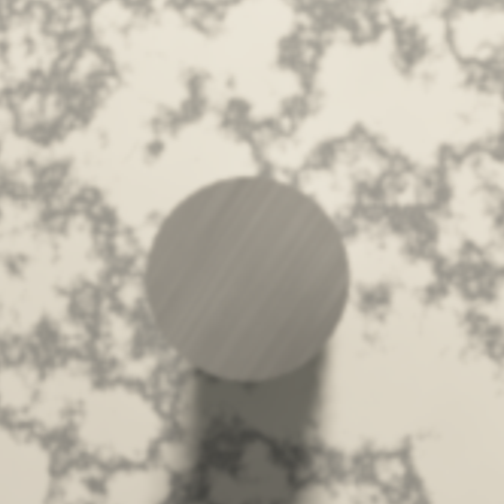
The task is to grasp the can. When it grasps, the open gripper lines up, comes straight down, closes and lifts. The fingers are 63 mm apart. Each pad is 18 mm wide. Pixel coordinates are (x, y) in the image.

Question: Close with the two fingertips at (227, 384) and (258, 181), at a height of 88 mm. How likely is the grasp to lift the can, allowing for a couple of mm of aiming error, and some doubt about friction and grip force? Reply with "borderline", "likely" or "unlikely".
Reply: likely
